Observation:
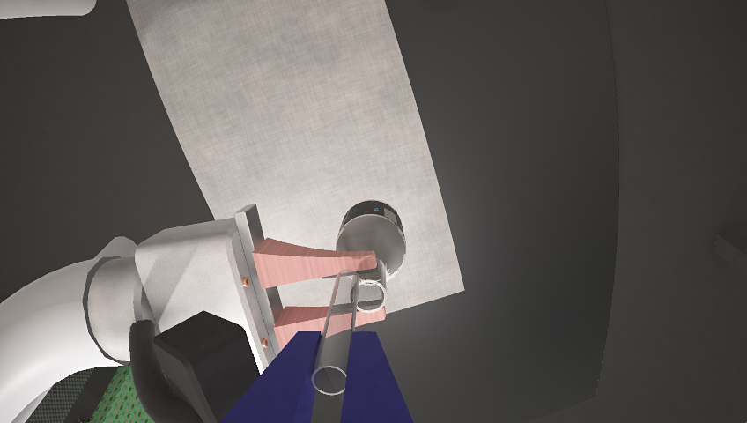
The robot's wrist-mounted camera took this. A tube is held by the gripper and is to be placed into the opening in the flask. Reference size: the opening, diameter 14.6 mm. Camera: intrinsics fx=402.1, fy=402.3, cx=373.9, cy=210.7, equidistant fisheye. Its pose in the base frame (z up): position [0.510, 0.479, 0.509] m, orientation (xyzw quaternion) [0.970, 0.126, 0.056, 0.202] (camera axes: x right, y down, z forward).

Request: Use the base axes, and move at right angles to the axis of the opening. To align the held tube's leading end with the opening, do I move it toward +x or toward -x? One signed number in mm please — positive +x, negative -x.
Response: +11

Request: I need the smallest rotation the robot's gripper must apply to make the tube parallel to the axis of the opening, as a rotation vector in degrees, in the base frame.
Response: [1, 0, 0]

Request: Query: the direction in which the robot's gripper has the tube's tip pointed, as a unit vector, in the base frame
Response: [0.11, -0.16, -0.98]

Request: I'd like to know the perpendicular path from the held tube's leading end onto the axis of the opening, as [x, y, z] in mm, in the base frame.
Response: [11.2, -6.5, 2.3]

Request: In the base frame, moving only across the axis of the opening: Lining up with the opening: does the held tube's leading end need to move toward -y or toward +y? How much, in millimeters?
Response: 6 mm -y

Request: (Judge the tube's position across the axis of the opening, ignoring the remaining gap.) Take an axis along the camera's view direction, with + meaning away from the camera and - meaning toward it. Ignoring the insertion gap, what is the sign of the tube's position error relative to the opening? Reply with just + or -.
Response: -

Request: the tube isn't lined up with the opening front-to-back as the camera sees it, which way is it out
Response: forward, toward the camera
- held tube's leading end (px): [347, 280]
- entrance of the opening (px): [368, 296]
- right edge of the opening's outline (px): [384, 298]
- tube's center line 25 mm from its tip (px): [343, 304]
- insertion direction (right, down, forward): [0.01, -0.24, 0.97]
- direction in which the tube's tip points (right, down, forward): [0.01, -0.23, 0.97]
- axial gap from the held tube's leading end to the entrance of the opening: 2 mm
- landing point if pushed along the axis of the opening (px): [348, 278]
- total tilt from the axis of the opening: 1°
